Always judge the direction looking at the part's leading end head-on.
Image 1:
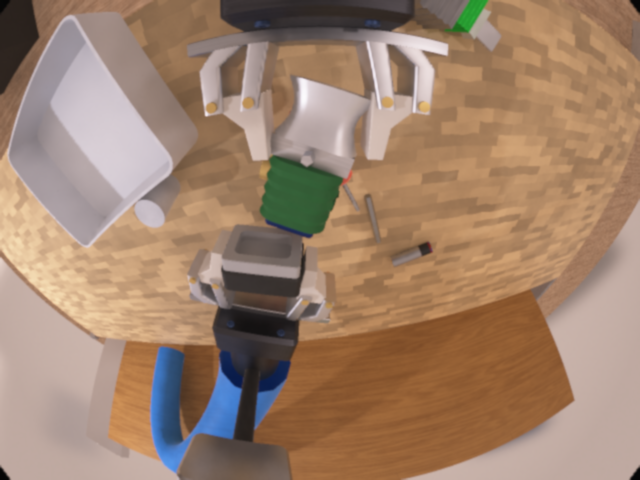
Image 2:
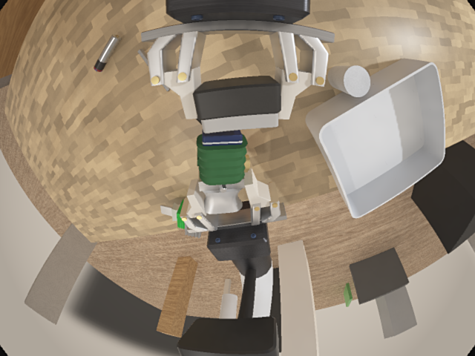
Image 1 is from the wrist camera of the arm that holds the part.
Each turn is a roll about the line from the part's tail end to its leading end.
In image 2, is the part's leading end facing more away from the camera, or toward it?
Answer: Toward
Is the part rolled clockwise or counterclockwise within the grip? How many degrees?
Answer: Counterclockwise, 10°
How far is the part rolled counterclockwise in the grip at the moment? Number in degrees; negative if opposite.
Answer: 10
